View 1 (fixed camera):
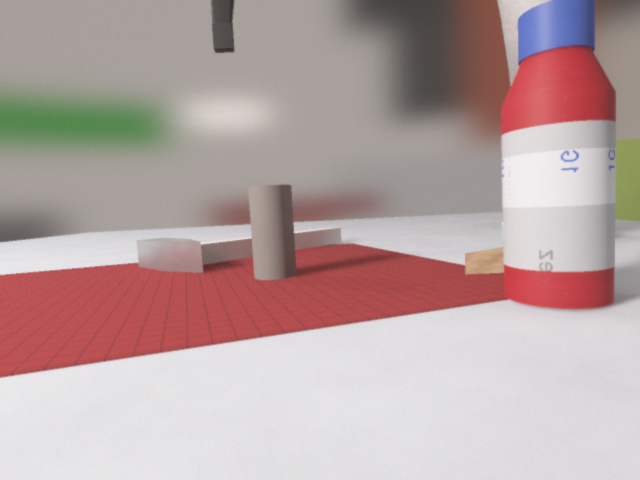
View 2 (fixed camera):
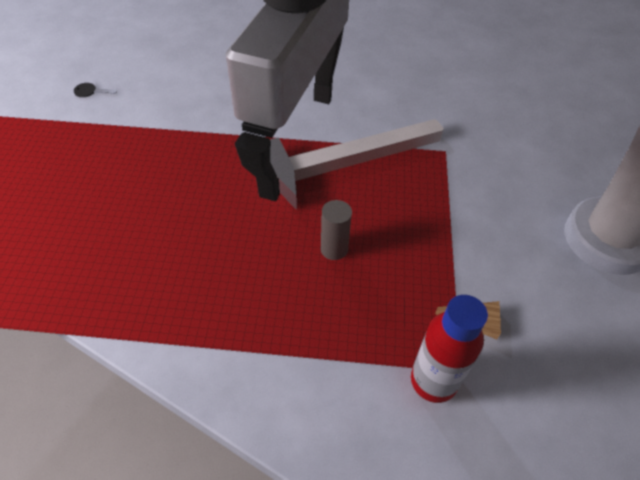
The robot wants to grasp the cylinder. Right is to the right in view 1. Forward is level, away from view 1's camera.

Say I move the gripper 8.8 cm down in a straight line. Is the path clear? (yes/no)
yes
